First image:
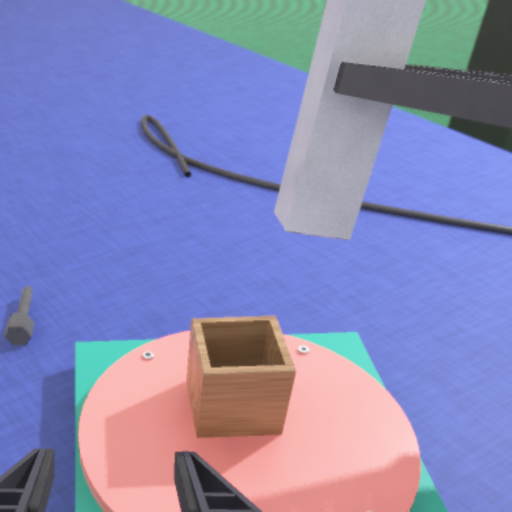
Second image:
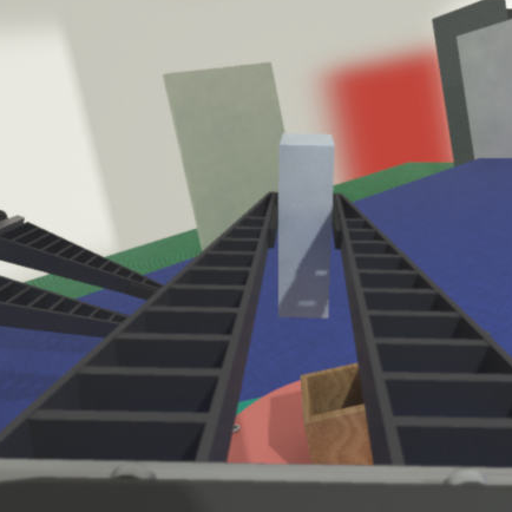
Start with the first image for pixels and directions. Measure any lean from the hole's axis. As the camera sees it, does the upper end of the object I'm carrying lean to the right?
Yes
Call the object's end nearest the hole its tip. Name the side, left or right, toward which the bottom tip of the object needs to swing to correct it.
right
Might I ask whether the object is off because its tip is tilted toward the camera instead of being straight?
Yes
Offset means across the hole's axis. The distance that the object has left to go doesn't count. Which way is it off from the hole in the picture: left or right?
Right
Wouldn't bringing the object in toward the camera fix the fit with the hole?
No
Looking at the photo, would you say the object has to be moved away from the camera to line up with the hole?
Yes
